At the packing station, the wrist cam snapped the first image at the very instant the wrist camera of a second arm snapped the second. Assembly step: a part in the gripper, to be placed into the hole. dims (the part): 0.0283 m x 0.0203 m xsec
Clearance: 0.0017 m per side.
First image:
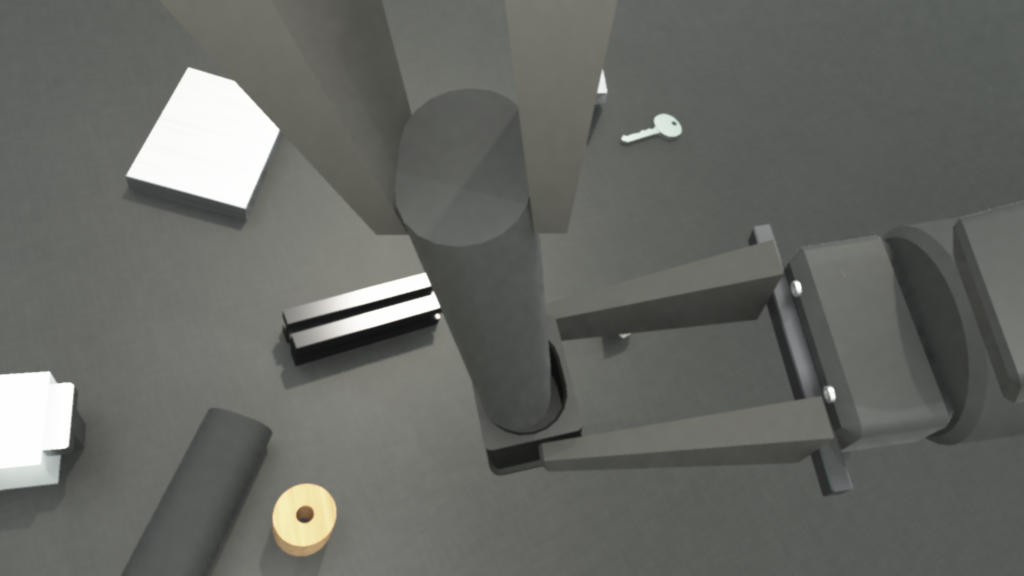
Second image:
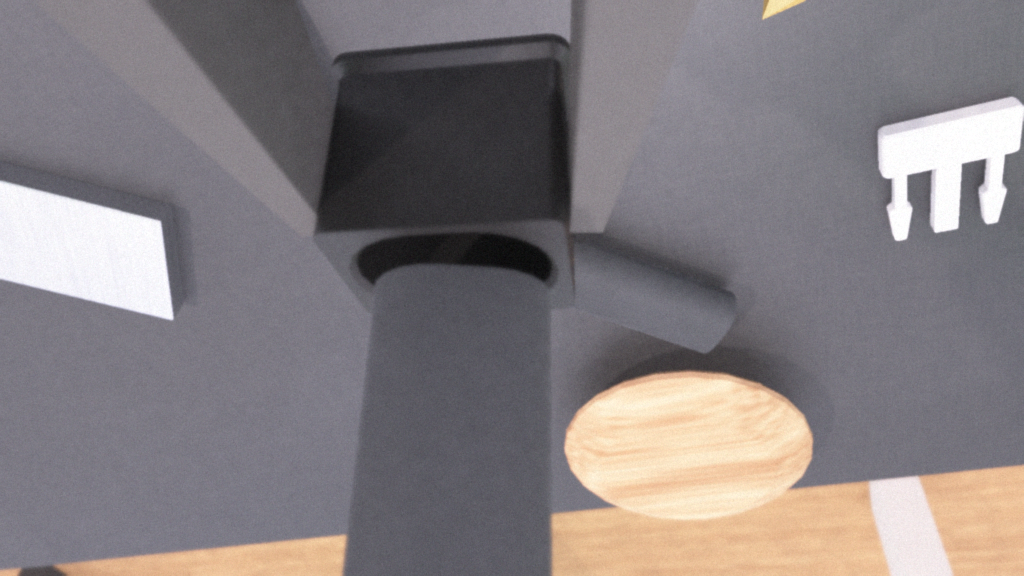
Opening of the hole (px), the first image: (521, 380)
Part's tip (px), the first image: (516, 382)
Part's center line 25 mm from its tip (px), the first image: (509, 355)
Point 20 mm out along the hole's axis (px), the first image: (517, 358)
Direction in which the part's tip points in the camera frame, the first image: [0.07, 0.41, 0.91]
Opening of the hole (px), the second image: (454, 274)
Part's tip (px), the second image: (463, 295)
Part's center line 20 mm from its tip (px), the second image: (457, 417)
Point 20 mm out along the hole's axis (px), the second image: (446, 394)
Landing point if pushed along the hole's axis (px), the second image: (464, 279)
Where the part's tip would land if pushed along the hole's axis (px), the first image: (516, 385)
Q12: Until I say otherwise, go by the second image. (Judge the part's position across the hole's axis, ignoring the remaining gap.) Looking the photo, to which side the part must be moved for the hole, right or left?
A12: Left
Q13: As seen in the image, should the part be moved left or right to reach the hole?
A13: Left
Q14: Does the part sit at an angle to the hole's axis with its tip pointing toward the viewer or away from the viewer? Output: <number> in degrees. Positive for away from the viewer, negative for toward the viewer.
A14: -1
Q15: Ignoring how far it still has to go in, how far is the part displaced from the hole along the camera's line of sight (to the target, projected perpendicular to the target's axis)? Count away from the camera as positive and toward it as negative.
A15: +1 mm
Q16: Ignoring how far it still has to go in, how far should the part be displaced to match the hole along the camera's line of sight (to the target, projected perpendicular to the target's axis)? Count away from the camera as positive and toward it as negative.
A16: -1 mm
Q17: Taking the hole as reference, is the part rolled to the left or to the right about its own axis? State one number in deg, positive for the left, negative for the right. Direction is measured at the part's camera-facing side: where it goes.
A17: -14
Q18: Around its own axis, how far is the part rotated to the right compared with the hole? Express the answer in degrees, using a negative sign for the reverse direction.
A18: 14
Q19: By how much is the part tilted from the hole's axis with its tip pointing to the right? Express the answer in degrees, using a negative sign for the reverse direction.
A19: 0
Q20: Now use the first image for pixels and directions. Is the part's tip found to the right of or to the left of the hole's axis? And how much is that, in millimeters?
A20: 2 mm left
